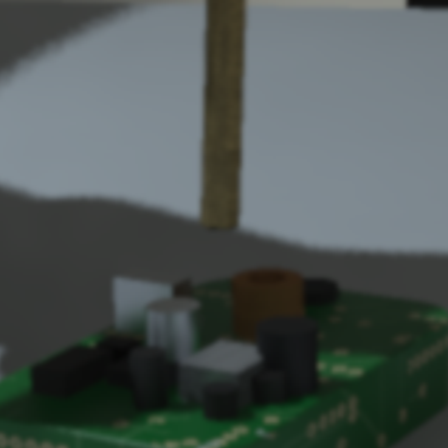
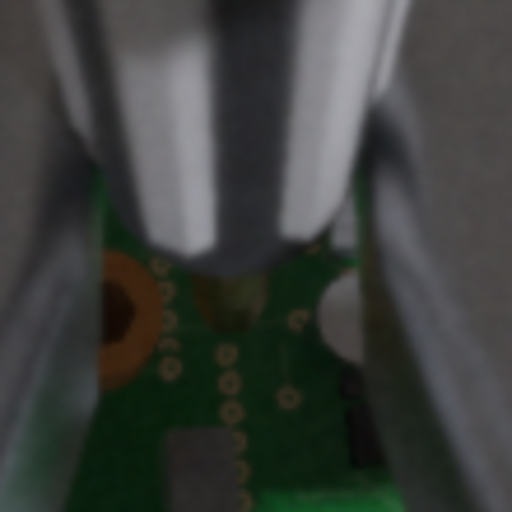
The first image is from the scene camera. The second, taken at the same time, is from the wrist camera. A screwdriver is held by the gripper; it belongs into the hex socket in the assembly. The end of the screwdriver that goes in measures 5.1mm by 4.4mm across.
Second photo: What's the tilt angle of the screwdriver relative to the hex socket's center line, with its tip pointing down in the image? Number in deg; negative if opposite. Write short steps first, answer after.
Tip at x=230, y=302
50 mm back along its center line: x=227, y=86
If it were straight, that would be at x=358, y=73
The difference has a component of 14.3 px down in the image
At about 21.15 px/mm, that's 14.3 / 21.15 = 0.7 mm
Its top leans asin(0.7 / 50) = 1° that way, so its tip points up in the image
Answer: -1

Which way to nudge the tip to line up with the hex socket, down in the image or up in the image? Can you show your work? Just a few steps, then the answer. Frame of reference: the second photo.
Tip at x=230, y=302, hex socket at x=100, y=312
Gap along the axis ≈ 8.6 mm
Pushed straight in, it lands at x=216, y=326
Its miss has a component of 11.9 px down in the image
Scale that way ≈ 13.51 px/mm
Offset = 11.9 / 13.51 = 0.9 mm
Answer: Up

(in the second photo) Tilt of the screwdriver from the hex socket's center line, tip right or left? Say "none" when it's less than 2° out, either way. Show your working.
Tip at x=230, y=302
50 mm back along its center line: x=227, y=86
If it were straight, that would be at x=358, y=73
The difference has a component of 129.3 px left
At about 21.87 px/mm, that's 129.3 / 21.87 = 5.9 mm
Its top leans asin(5.9 / 50) = 7° that way, so its tip points right
Answer: Right

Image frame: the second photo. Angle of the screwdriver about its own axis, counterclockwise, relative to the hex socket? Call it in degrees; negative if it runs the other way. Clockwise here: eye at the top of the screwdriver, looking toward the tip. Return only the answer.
-5

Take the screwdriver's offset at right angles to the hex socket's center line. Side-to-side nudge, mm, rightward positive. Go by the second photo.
-8.6 mm

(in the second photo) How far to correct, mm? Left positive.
8.6 mm
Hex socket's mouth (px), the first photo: x=267, y=277
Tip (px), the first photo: x=219, y=227
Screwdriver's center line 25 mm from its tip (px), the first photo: x=225, y=26
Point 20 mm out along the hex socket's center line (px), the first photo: x=263, y=126
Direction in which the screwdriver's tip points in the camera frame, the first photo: [-0.04, 0.98, 0.21]
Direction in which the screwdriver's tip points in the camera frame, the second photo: [0.02, 0.32, 0.95]
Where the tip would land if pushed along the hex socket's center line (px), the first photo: x=222, y=293

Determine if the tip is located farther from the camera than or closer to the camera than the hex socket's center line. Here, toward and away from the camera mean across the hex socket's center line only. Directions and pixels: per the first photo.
Closer
